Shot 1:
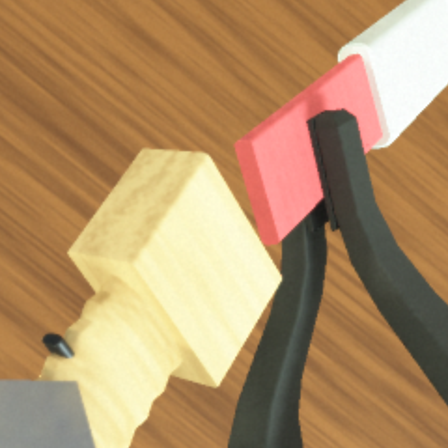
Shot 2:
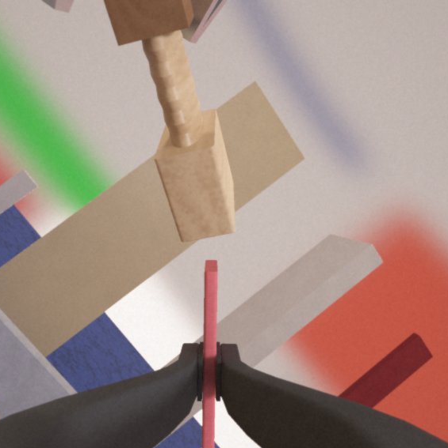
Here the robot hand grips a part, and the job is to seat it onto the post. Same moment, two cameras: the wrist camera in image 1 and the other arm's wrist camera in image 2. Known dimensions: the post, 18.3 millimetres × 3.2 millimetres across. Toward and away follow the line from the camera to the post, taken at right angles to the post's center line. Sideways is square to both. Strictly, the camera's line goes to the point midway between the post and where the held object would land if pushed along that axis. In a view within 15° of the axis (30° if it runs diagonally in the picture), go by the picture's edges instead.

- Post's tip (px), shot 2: (211, 265)
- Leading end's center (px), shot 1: (213, 213)
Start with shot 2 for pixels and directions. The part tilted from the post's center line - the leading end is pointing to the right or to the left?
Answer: Right
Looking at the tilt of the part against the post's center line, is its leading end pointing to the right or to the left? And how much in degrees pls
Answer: 15° right
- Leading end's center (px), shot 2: (209, 209)
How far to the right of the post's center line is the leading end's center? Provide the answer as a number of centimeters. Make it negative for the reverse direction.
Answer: -0.06
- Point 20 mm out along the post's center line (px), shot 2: (212, 186)
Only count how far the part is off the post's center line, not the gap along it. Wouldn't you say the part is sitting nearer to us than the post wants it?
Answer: No
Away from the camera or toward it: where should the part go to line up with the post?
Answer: Toward it
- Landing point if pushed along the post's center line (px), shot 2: (208, 264)
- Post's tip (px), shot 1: (256, 193)
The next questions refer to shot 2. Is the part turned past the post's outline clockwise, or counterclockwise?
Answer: clockwise
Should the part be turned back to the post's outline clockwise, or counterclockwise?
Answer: counterclockwise
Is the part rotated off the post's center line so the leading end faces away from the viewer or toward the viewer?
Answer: Away
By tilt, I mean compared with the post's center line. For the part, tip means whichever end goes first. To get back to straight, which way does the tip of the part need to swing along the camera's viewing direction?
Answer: Toward the camera
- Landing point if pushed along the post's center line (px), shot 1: (250, 182)
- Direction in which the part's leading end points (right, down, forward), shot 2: [0.23, 0.83, 0.51]
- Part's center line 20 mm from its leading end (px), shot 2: (189, 135)
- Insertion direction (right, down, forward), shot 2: [-0.02, 0.99, 0.11]
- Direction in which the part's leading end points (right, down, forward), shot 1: [0.57, -0.70, 0.43]
